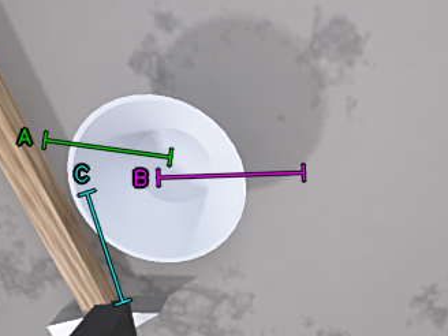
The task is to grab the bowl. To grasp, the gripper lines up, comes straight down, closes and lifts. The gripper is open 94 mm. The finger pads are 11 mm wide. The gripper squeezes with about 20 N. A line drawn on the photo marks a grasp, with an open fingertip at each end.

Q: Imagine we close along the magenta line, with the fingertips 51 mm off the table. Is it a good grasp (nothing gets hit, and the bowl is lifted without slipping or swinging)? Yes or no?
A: No
